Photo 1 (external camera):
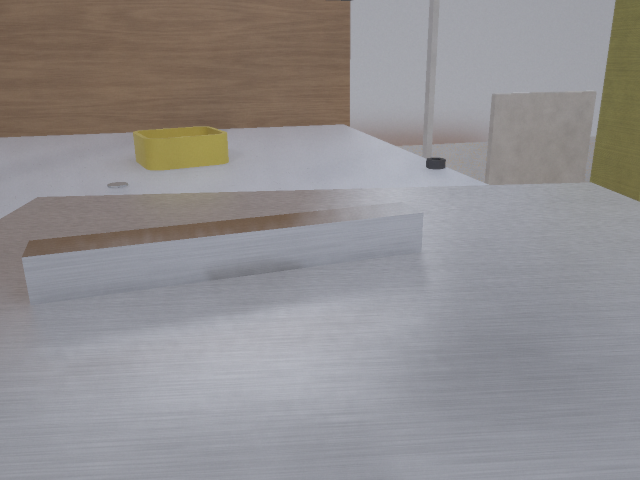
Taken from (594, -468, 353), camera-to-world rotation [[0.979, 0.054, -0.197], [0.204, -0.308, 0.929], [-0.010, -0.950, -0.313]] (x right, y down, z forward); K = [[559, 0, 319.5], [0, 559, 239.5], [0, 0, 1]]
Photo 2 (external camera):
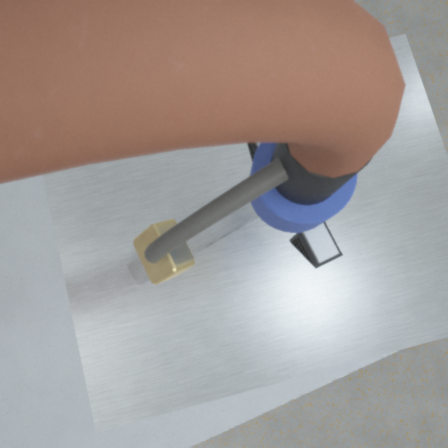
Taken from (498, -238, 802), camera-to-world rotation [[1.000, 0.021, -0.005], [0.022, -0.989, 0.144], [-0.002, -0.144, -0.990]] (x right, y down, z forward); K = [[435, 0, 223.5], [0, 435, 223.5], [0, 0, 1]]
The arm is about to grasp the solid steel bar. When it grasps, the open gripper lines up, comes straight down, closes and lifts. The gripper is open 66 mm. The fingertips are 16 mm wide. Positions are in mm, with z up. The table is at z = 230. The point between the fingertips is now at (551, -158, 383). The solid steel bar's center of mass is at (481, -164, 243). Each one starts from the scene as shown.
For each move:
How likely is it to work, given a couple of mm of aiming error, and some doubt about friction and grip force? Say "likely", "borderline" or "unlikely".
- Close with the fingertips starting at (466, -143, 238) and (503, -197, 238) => likely
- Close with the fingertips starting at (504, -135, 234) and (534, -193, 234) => borderline
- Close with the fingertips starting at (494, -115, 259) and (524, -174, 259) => unlikely
